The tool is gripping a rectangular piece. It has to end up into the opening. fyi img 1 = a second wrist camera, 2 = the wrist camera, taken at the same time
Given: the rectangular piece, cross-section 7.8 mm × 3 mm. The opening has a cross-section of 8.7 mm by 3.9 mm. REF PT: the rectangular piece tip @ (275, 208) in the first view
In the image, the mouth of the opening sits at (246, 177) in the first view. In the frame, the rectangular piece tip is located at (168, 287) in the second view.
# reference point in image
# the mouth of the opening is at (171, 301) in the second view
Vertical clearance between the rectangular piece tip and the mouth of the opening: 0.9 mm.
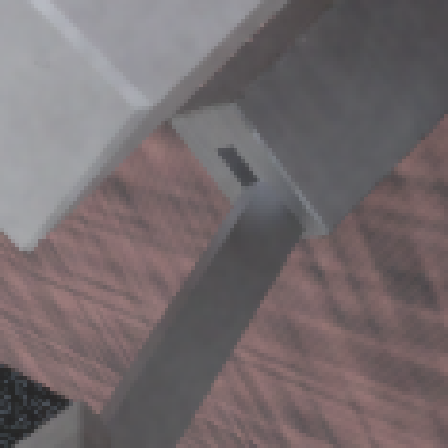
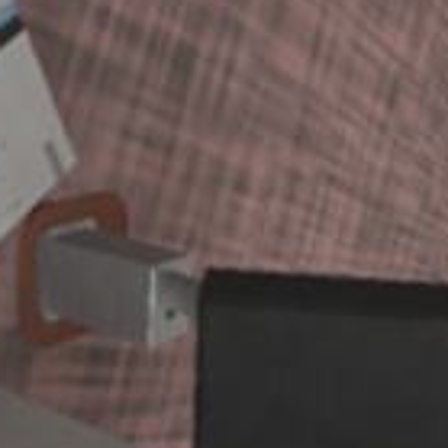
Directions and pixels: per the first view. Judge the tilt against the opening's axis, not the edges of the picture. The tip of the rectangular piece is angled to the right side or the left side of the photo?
It is angled to the left side.
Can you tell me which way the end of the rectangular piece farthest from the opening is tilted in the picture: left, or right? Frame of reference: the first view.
Right
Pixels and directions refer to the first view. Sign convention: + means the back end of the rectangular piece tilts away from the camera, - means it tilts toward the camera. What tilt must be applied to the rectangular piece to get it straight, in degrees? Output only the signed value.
+18
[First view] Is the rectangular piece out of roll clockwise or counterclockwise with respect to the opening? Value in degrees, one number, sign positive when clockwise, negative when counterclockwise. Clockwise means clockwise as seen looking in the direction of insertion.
-2
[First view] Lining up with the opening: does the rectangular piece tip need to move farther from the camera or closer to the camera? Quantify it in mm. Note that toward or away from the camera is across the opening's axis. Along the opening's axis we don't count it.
farther, 1.2 mm
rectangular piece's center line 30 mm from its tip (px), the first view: (158, 396)
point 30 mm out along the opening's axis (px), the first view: (67, 356)
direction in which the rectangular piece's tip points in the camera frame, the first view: [0.51, -0.73, 0.46]
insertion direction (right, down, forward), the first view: [0.70, -0.70, 0.16]
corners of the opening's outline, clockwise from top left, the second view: (167, 285), (177, 281), (175, 317), (165, 321)
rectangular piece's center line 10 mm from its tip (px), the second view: (193, 299)
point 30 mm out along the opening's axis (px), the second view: (286, 336)
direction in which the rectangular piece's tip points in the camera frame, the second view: [-0.66, -0.20, 0.72]
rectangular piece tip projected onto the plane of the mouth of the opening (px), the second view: (164, 286)
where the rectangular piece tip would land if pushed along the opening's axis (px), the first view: (280, 203)
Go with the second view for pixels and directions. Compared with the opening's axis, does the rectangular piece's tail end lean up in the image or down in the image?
down
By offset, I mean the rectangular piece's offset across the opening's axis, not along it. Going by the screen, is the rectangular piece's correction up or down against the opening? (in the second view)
The correction is down on the screen.
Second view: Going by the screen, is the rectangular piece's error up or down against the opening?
The error is up on the screen.
